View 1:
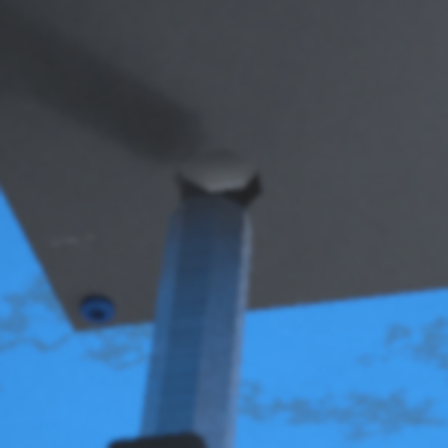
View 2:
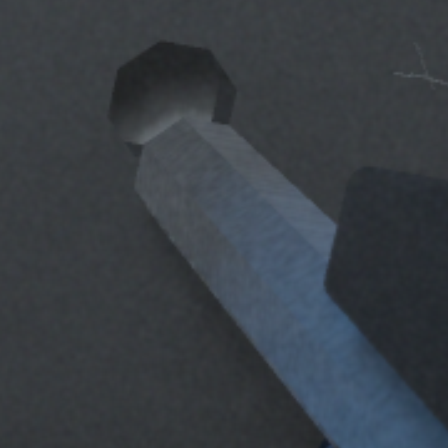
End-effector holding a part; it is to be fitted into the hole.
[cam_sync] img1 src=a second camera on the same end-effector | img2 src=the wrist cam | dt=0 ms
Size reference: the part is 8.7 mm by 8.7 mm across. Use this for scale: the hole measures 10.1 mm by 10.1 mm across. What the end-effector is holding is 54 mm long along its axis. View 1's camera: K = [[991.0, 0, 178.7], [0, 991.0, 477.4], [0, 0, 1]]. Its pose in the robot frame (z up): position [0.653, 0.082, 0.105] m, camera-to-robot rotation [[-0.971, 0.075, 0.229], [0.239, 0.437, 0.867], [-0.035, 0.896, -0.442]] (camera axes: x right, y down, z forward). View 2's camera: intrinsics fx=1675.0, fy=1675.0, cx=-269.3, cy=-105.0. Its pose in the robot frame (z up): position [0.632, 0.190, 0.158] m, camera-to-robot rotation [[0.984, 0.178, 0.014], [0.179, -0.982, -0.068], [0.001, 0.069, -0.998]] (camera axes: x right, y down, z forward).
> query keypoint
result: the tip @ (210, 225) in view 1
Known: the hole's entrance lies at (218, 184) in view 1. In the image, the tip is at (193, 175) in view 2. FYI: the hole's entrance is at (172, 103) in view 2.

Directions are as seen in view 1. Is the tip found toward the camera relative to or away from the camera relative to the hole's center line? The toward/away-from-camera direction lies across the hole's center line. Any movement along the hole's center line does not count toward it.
toward
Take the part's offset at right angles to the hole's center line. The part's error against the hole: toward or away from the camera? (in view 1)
Toward
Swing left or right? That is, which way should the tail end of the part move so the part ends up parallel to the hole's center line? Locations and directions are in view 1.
right
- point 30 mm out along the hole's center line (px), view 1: (209, 389)
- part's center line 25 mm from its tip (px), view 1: (190, 408)
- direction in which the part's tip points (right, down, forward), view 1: [0.10, -0.86, 0.51]
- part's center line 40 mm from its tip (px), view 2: (416, 417)
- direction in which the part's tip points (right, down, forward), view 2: [-0.03, -0.16, 0.99]
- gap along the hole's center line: 10 mm
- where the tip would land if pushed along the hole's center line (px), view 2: (163, 139)
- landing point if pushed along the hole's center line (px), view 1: (213, 164)
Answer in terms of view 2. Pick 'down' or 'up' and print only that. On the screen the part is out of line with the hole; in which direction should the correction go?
up
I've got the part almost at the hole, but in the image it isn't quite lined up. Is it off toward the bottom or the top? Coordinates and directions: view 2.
bottom
